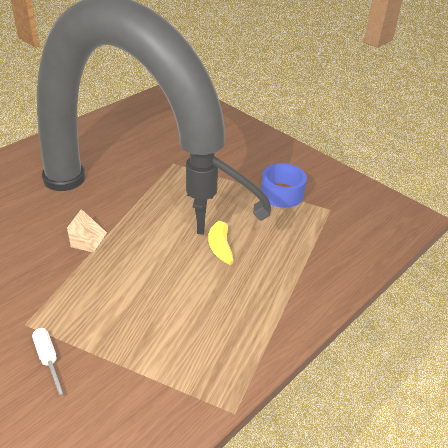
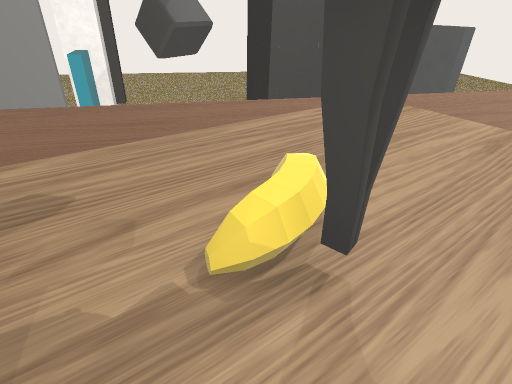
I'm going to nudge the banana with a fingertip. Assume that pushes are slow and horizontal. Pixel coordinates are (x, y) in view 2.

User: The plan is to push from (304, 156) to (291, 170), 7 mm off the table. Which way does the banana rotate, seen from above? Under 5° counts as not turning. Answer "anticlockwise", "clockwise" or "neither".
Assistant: neither
